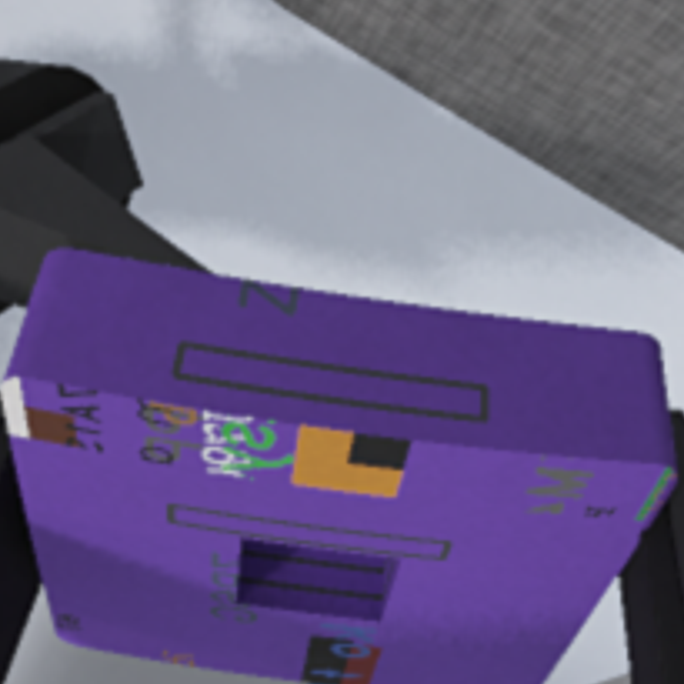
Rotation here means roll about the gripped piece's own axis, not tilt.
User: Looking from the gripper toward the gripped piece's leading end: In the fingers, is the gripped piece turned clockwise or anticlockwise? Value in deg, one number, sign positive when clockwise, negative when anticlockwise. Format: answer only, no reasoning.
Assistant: 11
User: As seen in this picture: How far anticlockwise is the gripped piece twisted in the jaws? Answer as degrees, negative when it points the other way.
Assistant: -11
